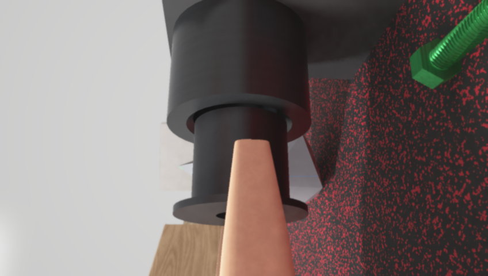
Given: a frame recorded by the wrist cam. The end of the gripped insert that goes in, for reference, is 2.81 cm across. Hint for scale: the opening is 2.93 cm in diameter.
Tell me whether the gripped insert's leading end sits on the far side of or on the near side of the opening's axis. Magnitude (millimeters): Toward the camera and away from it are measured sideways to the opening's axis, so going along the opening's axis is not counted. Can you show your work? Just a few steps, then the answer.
Leading end at (240, 126), opening at (239, 126)
Gap along the axis ≈ 1.7 mm
Pushed straight in, it lands at (240, 121)
Its miss has a component of 4.9 px to the near side
Scale that way ≈ 1.25 px/mm
Offset = 4.9 / 1.25 = 3.9 mm
Final answer: 3.9 mm to the near side

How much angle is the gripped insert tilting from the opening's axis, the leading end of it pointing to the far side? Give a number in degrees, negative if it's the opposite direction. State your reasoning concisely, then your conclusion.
If it were straight, the gripped insert would be seen about 67° from end-on
It's seen about 67° from end-on
Its tail end leans 67 - 67 = 0°
Final answer: 0
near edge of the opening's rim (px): (239, 106)
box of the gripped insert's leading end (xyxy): [195, 106, 286, 142]
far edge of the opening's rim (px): (239, 142)
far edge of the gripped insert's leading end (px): (240, 142)
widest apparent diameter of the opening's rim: 93 px
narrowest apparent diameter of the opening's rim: 36 px
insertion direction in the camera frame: [0.00, -0.93, 0.36]
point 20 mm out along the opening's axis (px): (238, 187)
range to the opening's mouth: 13.0 cm
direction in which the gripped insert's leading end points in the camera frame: [0.00, -0.93, 0.36]
